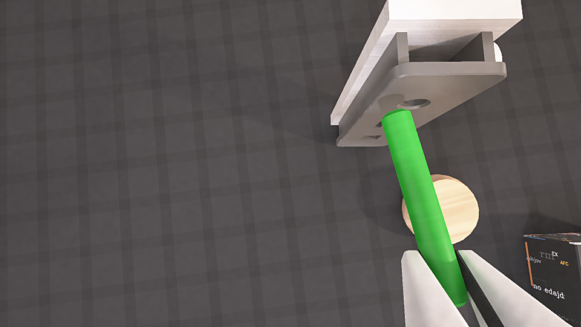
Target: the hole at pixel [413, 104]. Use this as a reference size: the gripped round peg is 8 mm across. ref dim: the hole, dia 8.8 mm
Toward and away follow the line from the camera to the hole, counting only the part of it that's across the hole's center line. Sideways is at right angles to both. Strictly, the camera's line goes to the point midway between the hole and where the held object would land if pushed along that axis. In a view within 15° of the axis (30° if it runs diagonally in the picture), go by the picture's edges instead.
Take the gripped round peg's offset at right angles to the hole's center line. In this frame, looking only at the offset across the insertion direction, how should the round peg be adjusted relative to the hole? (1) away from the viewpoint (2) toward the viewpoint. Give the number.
1
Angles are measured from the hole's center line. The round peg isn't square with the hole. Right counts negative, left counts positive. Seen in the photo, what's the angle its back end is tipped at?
-12.1°
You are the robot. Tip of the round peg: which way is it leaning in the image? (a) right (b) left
b
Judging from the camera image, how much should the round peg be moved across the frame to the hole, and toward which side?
6 mm toward the right
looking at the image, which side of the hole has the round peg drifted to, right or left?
left
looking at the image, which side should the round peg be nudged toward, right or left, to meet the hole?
right
